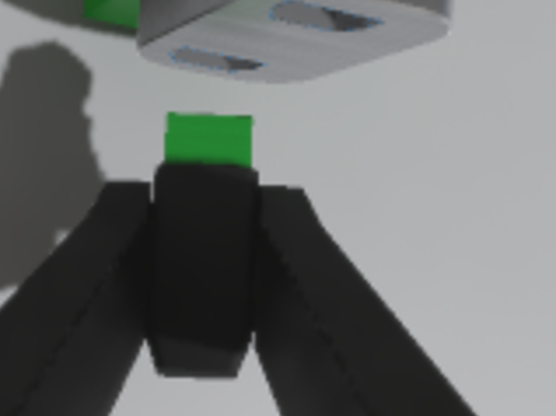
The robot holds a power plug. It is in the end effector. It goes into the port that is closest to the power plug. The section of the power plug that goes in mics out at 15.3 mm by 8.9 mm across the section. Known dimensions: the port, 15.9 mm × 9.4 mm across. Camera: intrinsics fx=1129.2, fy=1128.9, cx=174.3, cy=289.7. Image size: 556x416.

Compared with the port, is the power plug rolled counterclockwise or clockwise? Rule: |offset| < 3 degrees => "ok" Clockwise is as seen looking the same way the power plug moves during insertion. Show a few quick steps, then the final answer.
Across its tip, its midline runs from [166, 121] to [251, 125]
Matched to the port, that would run from [170, 114] to [246, 131]
So it's rolled about 26° counterclockwise
Answer: Counterclockwise
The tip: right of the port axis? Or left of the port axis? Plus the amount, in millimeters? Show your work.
Tip at [209, 123], port at [213, 60]
Gap along the axis ≈ 10.6 mm
Pushed straight in, it lands at [214, 65]
Its miss has a component of 0.7 px right
Scale that way ≈ 5.57 px/mm
Offset = 0.7 / 5.57 = 0.1 mm
Answer: Right, 0.1 mm
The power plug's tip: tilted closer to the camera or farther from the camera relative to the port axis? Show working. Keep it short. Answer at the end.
If it were straight, the power plug would be seen about 80° from end-on
It's seen about 68° from end-on
Its tail end leans 80 - 68 = 12° closer to the camera, so its tip points farther from the camera
Answer: Farther
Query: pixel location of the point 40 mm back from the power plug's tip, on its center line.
[198, 340]
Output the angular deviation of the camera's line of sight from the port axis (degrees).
77 degrees
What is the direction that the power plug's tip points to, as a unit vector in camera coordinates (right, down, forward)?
[0.05, -0.97, 0.23]
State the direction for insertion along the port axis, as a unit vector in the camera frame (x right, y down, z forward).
[0.09, -1.00, 0.03]
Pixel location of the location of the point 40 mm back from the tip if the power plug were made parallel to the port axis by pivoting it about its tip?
[190, 343]
